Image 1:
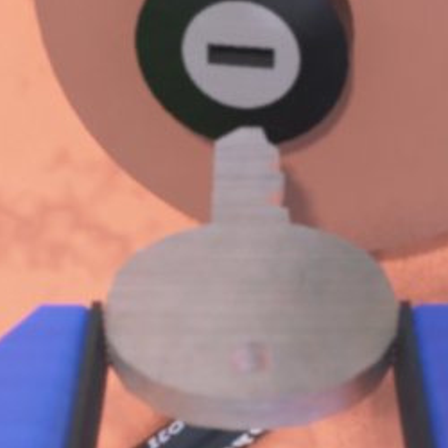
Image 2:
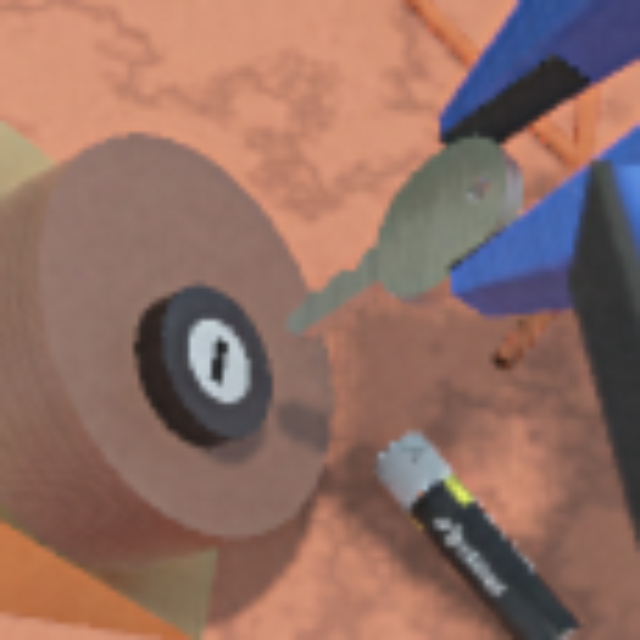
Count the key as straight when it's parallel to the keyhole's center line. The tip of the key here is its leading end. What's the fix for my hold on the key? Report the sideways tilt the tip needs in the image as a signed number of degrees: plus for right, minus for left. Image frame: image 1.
7°
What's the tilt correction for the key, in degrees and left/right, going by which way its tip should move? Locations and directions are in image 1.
7° right
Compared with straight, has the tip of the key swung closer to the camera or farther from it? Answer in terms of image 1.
farther
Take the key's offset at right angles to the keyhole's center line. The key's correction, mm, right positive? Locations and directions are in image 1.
-4 mm
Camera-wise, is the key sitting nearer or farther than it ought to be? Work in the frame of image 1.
farther
